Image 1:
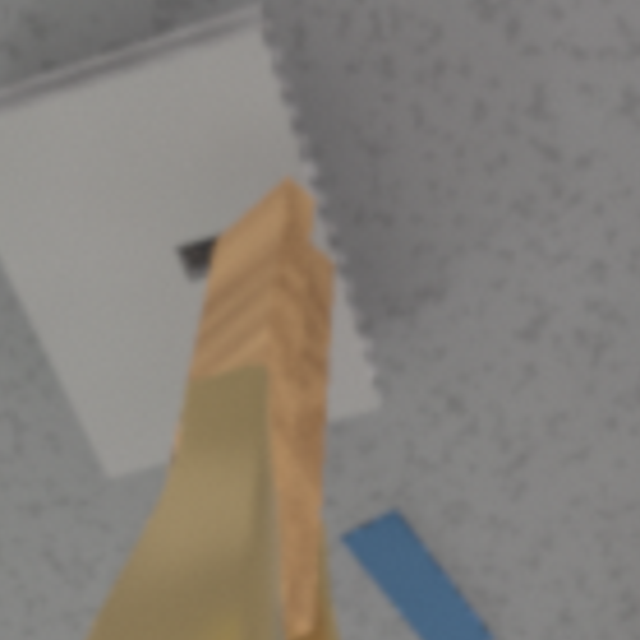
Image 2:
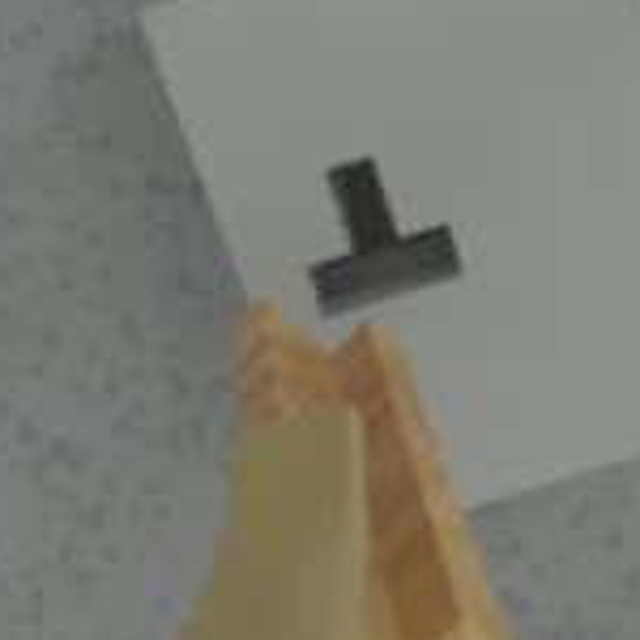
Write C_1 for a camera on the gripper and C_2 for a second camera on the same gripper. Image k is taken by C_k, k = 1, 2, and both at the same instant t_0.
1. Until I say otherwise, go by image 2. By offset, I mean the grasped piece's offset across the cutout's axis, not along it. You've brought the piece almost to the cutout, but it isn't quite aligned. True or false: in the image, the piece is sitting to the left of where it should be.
True
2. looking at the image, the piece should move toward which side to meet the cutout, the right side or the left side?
the right side
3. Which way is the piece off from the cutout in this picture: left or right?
left
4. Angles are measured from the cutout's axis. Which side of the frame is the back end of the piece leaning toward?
Right
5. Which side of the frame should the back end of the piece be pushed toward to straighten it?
Left
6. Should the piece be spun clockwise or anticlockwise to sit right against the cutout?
clockwise
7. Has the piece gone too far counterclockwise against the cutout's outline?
Yes
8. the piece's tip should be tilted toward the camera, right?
yes
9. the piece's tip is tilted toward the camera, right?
no
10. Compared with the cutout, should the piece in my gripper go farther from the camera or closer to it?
It should go closer to the camera.
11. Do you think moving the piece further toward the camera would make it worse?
No
